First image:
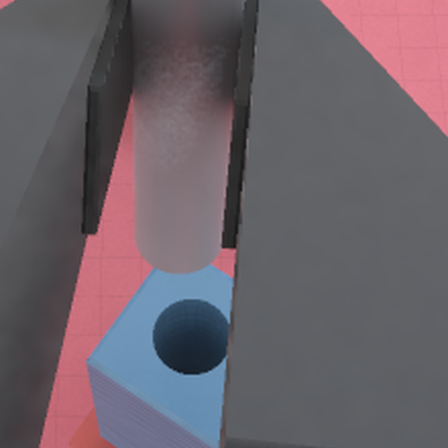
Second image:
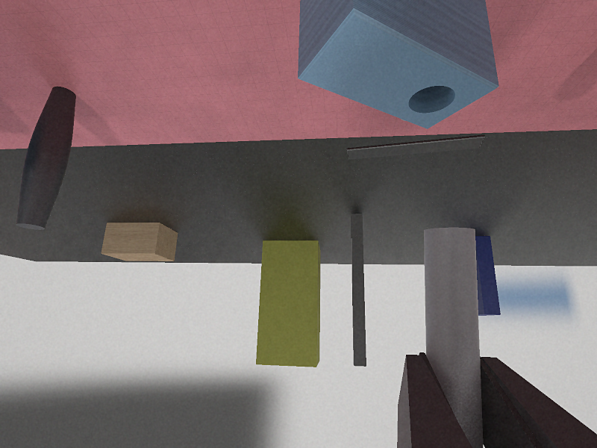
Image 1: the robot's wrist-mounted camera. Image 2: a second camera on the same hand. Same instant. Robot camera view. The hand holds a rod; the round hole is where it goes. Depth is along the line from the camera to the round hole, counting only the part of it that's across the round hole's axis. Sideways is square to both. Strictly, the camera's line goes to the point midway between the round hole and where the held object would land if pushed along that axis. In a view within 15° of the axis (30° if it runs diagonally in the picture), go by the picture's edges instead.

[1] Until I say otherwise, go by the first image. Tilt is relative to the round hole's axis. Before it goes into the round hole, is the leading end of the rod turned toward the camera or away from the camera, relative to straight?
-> toward
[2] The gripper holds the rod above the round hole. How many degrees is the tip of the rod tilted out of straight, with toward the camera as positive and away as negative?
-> +8.7°
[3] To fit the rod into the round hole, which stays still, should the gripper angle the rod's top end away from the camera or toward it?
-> Angle the top end 8.7 degrees toward the camera.
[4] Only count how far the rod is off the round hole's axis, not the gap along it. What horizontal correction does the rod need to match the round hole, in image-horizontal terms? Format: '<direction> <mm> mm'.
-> right 2 mm
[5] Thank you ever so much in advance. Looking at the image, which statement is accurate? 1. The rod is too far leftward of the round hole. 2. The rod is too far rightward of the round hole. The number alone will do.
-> 1
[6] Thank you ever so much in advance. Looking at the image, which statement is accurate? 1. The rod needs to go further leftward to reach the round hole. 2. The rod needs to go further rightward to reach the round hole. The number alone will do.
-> 2
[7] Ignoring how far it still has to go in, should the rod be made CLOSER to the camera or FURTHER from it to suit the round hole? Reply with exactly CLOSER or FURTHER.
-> CLOSER
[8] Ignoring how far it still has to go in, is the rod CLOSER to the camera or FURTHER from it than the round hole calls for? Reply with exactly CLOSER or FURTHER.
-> FURTHER
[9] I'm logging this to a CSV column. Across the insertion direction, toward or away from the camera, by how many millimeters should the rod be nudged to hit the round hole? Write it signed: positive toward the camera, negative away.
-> 2
